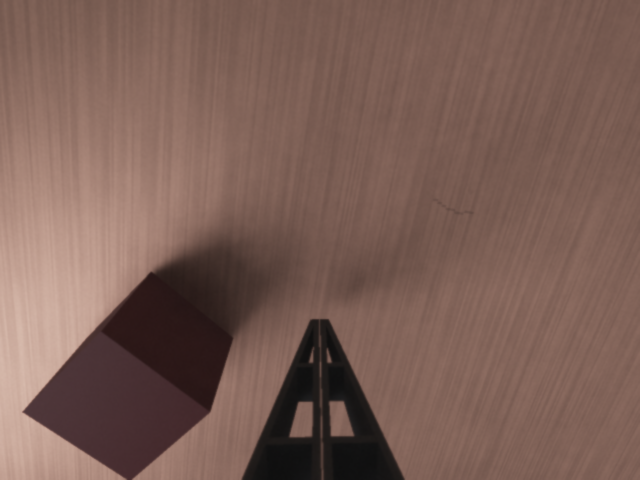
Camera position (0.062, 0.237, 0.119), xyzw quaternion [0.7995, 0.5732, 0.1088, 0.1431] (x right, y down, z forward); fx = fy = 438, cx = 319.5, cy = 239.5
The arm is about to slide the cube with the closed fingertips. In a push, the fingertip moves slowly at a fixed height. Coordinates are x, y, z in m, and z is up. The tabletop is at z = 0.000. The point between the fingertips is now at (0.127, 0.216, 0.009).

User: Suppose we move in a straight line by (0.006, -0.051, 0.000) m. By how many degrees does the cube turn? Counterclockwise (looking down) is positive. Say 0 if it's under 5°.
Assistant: -42
